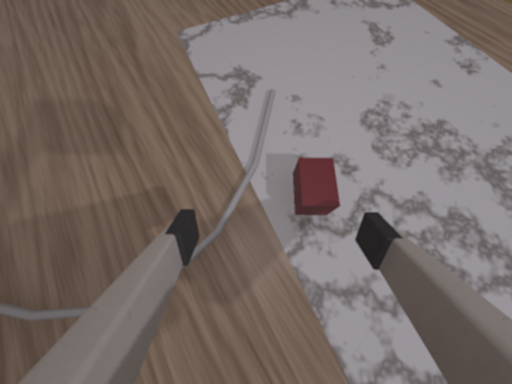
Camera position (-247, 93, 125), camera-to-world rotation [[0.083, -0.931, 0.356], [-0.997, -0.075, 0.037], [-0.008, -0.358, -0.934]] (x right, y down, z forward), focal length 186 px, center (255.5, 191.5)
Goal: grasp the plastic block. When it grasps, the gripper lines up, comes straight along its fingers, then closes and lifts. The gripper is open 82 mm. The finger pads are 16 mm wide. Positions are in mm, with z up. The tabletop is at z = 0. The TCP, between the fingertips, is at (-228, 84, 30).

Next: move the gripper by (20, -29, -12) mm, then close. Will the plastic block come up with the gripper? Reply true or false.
true

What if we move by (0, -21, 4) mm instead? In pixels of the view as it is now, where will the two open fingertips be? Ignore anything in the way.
(238, 225) and (408, 228)

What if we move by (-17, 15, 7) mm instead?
(151, 256) and (335, 260)

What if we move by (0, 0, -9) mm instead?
(202, 226) and (350, 229)
